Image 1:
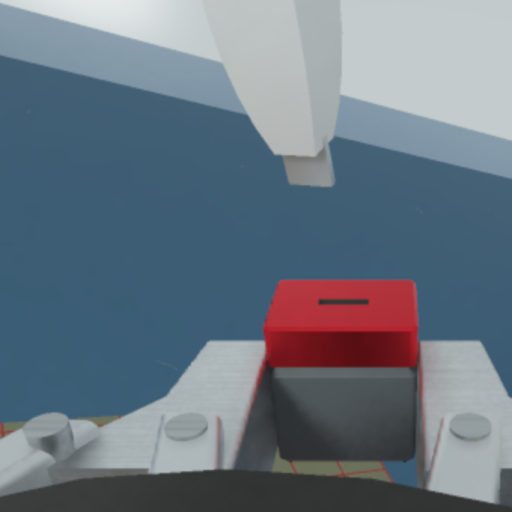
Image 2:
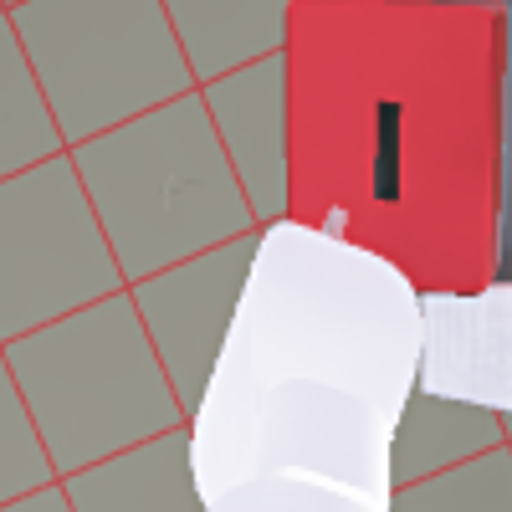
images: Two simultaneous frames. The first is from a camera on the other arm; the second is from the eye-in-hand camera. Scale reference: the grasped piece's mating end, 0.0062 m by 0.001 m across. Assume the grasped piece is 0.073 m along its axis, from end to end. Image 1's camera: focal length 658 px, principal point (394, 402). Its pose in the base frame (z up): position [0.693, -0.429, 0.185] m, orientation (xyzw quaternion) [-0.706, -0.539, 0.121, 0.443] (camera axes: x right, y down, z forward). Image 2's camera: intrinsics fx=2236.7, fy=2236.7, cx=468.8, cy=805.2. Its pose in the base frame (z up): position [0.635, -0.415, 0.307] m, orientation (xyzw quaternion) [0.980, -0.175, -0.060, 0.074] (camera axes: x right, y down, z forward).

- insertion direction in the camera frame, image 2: [0.15, -0.46, 0.88]
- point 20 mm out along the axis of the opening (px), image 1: (336, 153)
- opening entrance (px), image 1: (343, 301)
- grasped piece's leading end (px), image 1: (312, 183)

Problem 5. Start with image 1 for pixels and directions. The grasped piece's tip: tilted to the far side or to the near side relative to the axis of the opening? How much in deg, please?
9° to the far side

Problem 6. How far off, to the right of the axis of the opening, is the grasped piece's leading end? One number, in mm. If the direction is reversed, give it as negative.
-3.2
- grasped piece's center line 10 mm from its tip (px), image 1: (295, 103)
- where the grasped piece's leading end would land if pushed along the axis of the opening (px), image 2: (366, 197)
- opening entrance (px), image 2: (387, 151)
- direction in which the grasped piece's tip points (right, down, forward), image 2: [-0.01, -0.56, 0.83]

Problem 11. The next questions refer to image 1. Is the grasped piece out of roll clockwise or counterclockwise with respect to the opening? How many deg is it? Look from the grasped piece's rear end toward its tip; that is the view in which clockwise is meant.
21° clockwise

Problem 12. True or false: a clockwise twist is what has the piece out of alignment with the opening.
True
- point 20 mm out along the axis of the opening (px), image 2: (332, 213)

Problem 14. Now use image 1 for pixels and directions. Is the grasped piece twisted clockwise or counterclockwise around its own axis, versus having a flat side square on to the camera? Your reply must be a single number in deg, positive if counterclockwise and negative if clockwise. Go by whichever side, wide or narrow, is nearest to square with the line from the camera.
-31

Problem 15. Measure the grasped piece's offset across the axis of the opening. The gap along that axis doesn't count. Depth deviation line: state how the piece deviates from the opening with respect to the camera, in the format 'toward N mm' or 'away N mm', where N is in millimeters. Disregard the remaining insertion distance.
away 1.8 mm

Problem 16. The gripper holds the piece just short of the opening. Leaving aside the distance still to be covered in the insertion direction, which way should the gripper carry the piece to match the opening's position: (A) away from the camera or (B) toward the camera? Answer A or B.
B
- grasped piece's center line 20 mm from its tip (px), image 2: (308, 369)
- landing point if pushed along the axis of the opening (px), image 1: (320, 297)
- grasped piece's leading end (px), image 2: (322, 249)

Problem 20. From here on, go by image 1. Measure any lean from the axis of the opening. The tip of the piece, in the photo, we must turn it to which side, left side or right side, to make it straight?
left

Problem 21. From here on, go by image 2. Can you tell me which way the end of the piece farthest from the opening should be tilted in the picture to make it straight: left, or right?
Left
